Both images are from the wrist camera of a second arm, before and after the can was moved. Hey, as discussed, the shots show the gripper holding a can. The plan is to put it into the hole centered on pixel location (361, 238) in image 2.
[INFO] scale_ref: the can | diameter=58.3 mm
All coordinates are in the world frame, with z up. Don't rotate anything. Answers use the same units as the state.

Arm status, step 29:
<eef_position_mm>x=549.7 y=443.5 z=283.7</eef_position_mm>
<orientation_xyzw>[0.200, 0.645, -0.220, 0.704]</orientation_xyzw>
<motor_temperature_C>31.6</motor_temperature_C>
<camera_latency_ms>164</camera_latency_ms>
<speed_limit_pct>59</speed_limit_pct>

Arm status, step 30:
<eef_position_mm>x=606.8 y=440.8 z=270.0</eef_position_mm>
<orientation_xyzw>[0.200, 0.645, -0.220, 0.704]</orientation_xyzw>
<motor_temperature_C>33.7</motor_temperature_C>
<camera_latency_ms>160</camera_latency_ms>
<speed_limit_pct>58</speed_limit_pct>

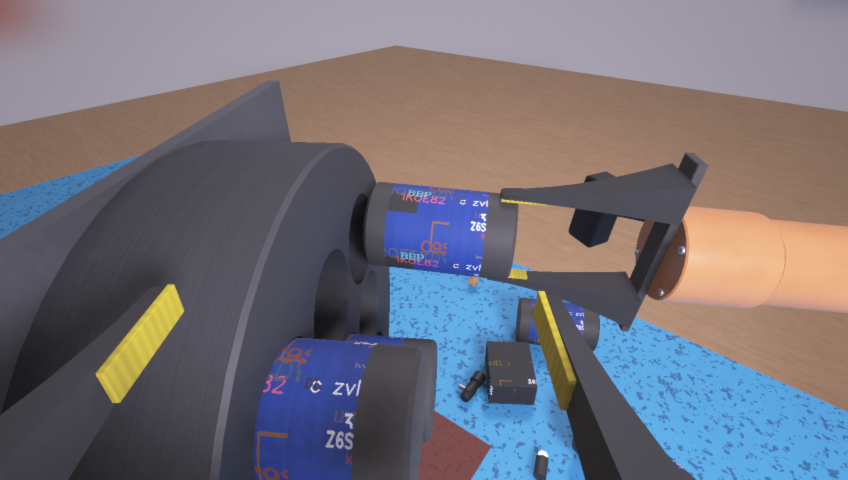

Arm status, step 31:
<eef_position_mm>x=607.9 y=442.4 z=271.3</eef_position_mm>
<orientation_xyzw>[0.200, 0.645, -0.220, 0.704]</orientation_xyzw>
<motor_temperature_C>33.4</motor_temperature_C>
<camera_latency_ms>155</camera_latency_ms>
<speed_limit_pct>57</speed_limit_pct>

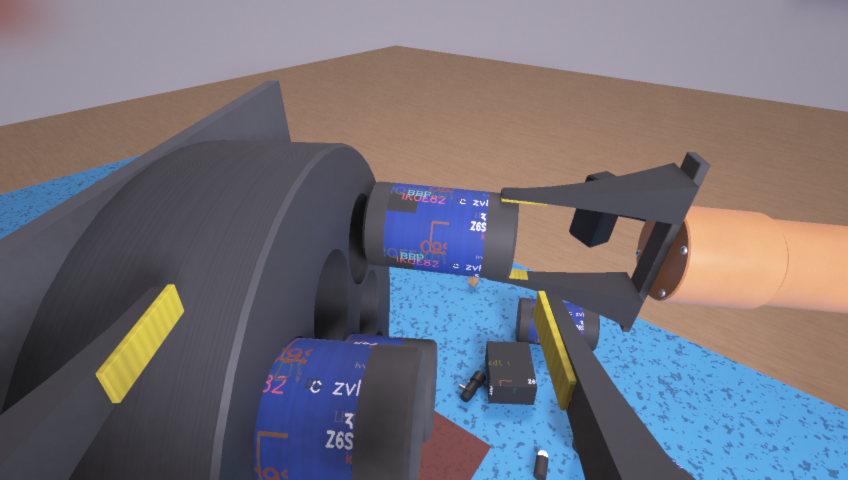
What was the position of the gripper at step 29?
x=549.7 y=443.5 z=283.7
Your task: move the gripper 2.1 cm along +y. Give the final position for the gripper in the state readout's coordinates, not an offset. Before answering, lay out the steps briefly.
Now at x=607.9 y=442.4 z=271.3
Move by x=0.0 y=21.0 z=0.0
x: 607.9 + 0.0 = 607.9
y: 442.4 + 21.0 = 463.4
z: 271.3 + 0.0 = 271.3
Answer: x=607.9 y=463.4 z=271.3
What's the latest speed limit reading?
57%
